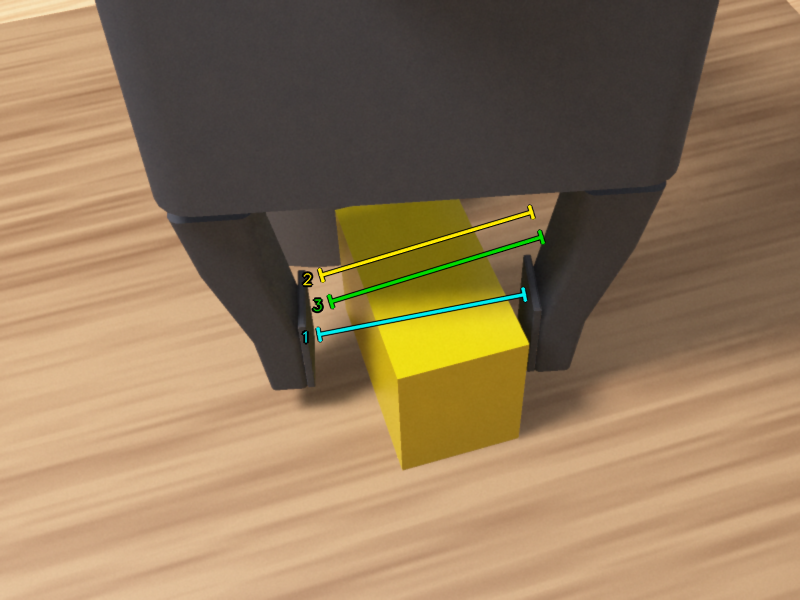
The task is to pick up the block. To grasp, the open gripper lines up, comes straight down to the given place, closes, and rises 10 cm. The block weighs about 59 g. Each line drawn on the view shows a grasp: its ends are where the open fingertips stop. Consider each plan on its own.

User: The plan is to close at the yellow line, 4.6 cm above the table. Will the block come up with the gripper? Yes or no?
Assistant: No

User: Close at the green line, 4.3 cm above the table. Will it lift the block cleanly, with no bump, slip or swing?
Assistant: No
